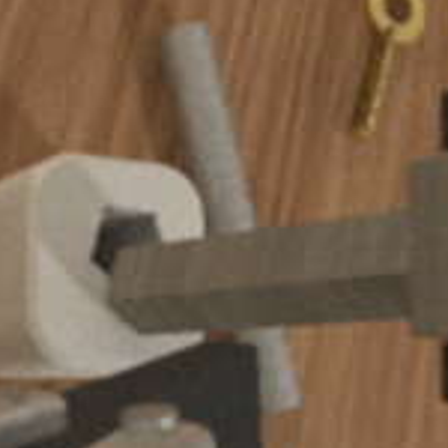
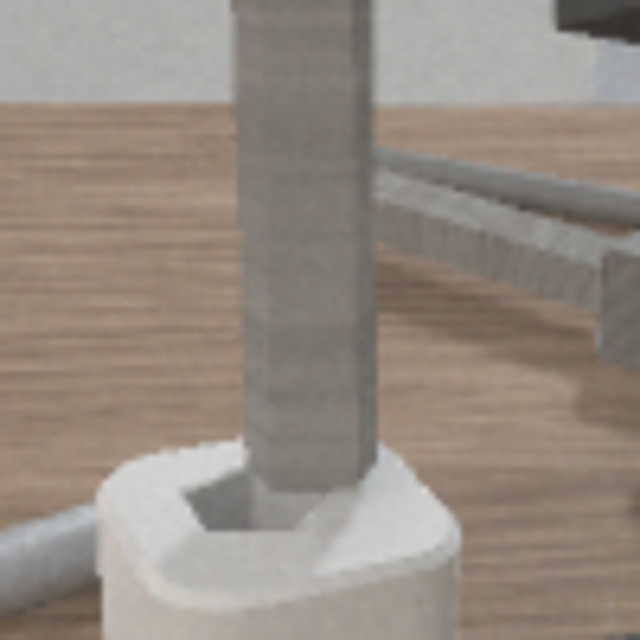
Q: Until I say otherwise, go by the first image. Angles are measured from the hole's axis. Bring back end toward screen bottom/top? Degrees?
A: Toward screen top, 4.2°
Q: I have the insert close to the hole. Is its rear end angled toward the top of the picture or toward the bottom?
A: Bottom
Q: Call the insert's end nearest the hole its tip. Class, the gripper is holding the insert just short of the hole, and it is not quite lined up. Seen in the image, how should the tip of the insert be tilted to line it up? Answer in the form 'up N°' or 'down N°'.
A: down 4.2°
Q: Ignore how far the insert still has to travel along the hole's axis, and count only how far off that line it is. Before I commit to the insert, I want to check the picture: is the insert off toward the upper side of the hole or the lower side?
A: It's off toward the lower side in the picture.
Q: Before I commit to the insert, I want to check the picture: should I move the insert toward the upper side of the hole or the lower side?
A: Move it toward the upper side in the picture.
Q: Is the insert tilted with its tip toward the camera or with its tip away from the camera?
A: It's tilted 8.4° with its tip toward the camera.
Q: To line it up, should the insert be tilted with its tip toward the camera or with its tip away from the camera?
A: Tilt it 8.4° with its tip away from the camera.
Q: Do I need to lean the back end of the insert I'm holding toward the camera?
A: Yes.
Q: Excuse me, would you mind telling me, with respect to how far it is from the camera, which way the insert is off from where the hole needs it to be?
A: Too near the camera
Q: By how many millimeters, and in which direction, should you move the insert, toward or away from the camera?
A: 1.8 mm away from the camera
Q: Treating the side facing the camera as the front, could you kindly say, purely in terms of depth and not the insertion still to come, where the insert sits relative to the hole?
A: In front of it
